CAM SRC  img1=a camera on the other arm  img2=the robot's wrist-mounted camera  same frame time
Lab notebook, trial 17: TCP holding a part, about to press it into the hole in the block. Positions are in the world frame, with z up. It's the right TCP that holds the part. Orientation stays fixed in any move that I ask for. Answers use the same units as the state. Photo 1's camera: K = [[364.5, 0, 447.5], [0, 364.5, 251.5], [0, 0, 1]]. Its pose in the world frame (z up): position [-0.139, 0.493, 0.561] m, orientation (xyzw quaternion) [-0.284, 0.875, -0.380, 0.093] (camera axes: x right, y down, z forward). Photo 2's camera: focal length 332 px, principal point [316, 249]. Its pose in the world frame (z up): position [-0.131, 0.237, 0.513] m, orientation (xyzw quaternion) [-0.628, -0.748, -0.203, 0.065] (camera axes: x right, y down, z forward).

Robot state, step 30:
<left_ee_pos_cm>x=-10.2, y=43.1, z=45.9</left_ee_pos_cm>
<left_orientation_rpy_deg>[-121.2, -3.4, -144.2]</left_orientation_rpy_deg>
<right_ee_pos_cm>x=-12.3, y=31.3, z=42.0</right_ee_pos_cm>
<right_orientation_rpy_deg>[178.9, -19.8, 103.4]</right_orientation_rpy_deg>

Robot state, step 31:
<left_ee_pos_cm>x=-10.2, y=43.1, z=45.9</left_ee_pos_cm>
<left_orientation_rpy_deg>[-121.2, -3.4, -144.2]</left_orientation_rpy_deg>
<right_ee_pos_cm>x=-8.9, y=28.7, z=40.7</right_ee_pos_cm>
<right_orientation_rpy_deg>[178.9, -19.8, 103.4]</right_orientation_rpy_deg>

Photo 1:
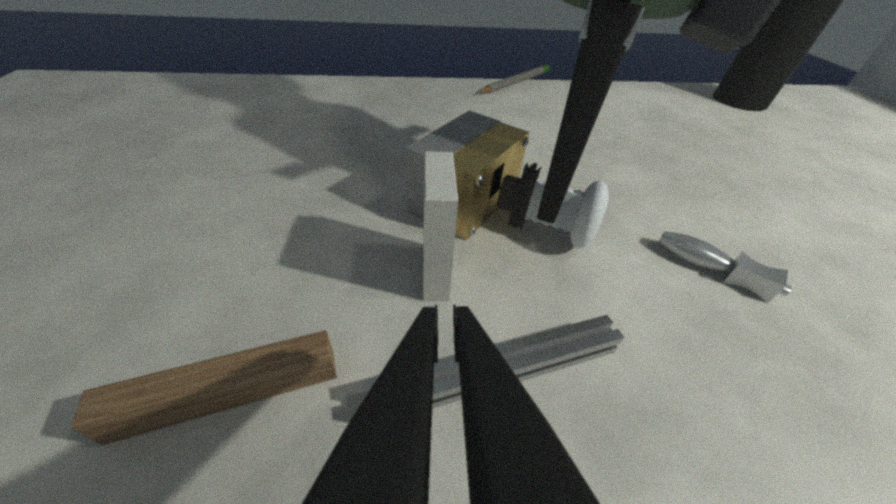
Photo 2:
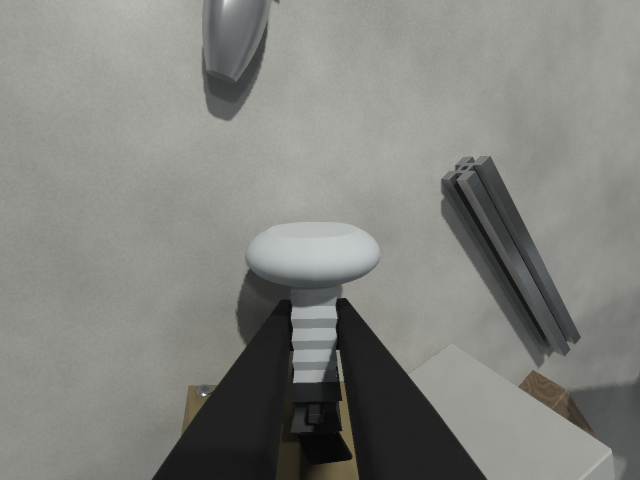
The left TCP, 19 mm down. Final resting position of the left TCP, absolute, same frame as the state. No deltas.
x=-10.2, y=43.1, z=44.0
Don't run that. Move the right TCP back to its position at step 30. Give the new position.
x=-12.3, y=31.3, z=42.0
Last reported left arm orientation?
[-121.2, -3.4, -144.2]
